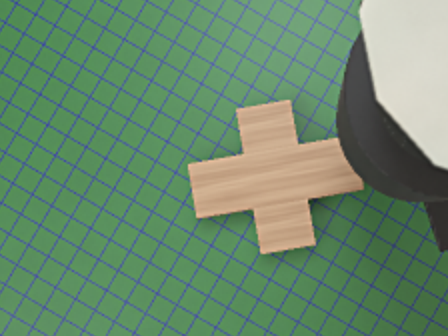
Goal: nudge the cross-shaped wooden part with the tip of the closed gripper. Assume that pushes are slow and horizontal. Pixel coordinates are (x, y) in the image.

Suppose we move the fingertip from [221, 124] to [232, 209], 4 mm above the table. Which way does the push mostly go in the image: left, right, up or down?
down

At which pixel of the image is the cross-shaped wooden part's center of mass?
[276, 177]

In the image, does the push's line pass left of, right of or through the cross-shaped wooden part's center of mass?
Left of it

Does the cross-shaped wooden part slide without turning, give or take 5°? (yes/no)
no
